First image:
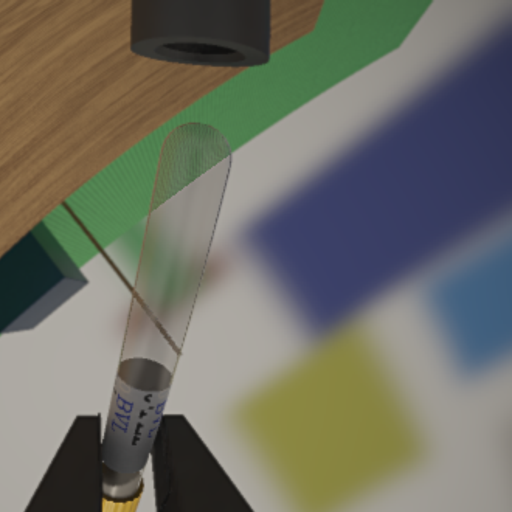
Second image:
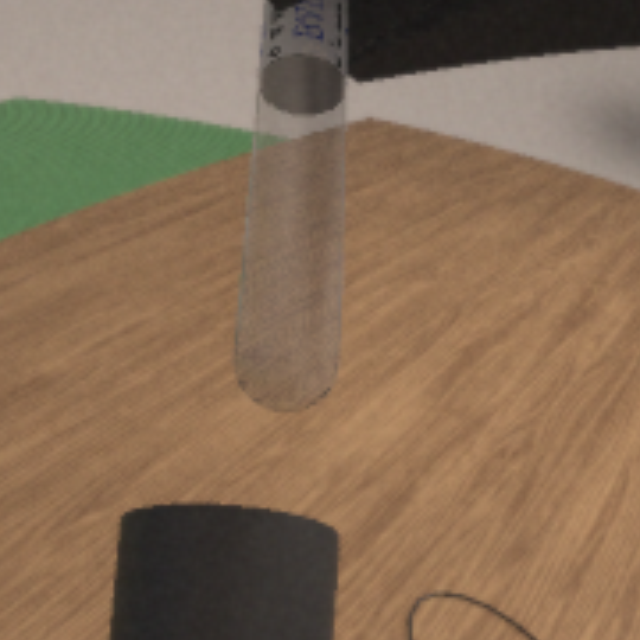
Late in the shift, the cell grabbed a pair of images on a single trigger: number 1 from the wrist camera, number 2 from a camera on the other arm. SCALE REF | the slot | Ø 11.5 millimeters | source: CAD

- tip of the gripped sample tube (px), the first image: [203, 123]
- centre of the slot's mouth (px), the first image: [199, 53]
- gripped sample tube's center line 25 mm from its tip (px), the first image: [168, 279]
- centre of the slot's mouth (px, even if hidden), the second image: [229, 529]
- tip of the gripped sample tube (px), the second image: [282, 406]
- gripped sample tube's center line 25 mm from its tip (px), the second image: [296, 202]
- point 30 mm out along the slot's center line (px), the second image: [248, 248]
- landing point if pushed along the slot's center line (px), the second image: [275, 527]
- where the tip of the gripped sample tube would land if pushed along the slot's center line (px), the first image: [207, 46]
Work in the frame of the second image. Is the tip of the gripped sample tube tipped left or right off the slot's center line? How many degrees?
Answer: 1 degree left
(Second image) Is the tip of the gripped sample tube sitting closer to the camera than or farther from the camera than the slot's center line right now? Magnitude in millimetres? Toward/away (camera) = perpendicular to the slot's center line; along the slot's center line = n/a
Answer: 2.8 mm closer
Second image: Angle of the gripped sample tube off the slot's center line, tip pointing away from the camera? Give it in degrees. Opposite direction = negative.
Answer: -8
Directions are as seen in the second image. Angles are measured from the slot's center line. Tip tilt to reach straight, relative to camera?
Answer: 8° away from the camera.
